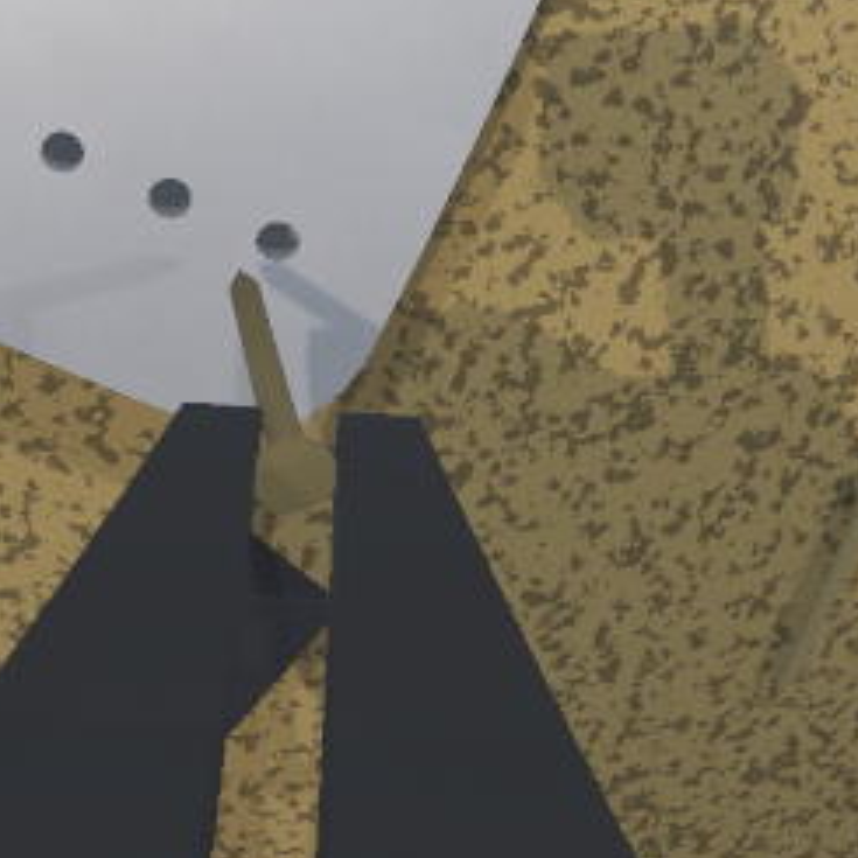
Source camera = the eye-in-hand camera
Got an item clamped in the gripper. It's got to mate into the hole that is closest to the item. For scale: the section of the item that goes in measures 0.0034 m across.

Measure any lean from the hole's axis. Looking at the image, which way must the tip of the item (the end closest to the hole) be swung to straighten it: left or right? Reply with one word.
right

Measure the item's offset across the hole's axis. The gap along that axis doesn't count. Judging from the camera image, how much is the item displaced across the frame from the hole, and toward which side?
4.6 mm toward the left

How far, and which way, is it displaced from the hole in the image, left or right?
4.6 mm left

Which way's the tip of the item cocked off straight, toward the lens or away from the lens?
Toward

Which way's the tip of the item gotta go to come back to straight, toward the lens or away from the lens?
Away

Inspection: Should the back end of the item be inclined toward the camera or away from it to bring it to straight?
The back end should be inclined 2° toward the camera.
